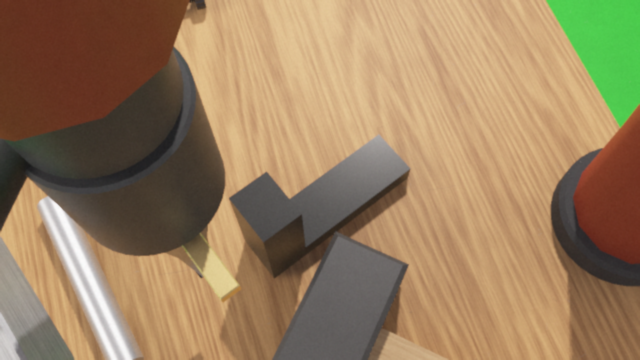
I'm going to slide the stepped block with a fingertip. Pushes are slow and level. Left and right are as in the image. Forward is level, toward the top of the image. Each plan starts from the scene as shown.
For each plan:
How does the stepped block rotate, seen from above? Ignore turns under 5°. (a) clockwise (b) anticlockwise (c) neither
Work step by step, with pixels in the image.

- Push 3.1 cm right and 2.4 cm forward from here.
Center of mass: (302, 213)
Path: (203, 265) to (259, 224)
The line of the push goes through the center of mass.
That leaves almost no lever to turn it.
Answer: c

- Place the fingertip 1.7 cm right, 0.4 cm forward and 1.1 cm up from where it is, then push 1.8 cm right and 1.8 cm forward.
Center of mass: (302, 213)
Path: (232, 253) to (265, 221)
Looking along the push, its line passes 0.1 cm right of the center of mass.
That leaves almost no lever to turn it.
Answer: c
